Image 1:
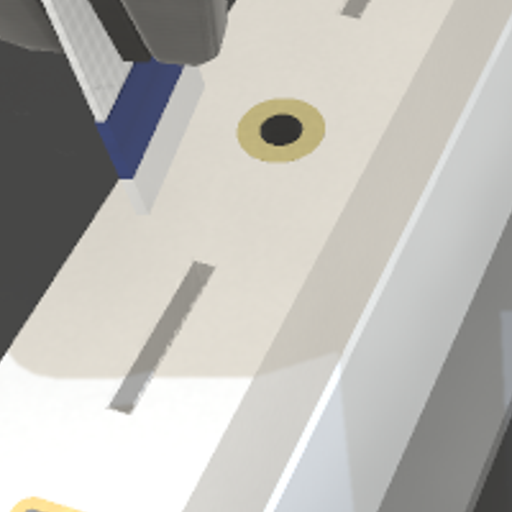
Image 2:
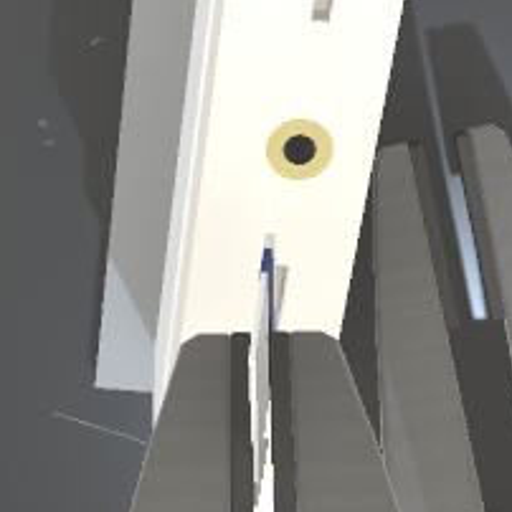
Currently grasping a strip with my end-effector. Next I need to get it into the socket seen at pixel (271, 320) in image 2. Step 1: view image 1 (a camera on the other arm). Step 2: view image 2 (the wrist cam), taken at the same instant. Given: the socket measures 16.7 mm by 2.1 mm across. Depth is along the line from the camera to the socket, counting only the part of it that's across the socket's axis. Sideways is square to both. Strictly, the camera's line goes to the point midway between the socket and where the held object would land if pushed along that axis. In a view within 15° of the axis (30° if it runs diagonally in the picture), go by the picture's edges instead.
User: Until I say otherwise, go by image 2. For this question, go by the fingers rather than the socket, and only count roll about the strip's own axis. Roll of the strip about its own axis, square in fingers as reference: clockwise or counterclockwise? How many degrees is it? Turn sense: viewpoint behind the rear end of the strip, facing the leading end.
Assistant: counterclockwise, 0.2°
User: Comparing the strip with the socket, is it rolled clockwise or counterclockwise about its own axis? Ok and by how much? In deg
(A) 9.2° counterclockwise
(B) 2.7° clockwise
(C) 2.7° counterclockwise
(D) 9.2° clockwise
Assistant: A
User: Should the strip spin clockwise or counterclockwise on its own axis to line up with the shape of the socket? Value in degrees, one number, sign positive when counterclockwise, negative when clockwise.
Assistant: -9.2
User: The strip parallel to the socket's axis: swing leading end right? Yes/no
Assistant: no
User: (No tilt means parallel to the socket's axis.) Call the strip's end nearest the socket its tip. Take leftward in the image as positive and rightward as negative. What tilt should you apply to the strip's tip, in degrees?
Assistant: 7.0°
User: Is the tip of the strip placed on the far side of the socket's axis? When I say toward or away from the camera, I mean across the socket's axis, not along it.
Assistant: no
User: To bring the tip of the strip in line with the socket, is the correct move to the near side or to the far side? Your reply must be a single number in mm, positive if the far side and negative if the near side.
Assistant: 11.4
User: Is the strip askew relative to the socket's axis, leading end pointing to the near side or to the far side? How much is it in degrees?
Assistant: far side, 3.3°
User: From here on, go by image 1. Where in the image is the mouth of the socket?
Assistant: (162,332)
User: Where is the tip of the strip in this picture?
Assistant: (172,147)
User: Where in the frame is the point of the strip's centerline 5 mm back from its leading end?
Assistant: (153,102)
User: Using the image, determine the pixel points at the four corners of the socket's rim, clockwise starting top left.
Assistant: (193,258), (214,264), (129,411), (107,405)
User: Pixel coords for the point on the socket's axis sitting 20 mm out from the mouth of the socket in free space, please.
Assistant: (108,175)
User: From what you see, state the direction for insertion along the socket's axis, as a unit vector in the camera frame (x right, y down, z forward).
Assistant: [-0.01, 0.53, 0.85]
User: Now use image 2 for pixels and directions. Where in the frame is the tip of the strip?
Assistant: (271,291)
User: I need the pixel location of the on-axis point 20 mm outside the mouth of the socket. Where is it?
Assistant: (281,410)
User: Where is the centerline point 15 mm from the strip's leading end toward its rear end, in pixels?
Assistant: (263,355)
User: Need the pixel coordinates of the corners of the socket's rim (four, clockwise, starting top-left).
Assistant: (272,266), (288,267), (270,372), (255,371)
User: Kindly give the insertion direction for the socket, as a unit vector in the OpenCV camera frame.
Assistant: [-0.06, -0.47, 0.88]
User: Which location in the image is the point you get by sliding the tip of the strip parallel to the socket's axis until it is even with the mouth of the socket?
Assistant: (266,246)
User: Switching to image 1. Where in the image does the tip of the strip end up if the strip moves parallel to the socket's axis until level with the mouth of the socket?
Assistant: (195,232)
